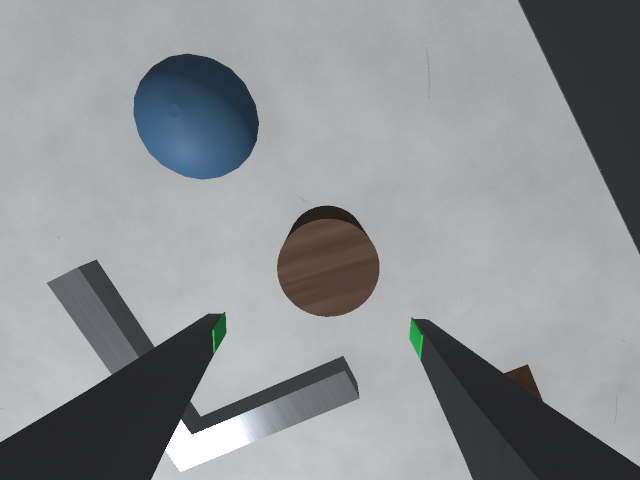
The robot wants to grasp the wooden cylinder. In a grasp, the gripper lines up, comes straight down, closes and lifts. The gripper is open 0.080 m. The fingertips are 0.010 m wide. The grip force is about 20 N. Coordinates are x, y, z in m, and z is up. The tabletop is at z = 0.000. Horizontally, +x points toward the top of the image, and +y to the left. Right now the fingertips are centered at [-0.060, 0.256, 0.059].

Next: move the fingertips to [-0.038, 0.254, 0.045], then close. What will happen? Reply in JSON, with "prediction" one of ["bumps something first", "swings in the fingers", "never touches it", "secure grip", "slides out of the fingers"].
{"prediction": "secure grip"}

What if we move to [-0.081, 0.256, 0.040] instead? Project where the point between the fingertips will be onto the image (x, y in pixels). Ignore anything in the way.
[318, 346]

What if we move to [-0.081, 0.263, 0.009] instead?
[308, 318]

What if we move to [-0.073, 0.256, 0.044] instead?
[318, 334]
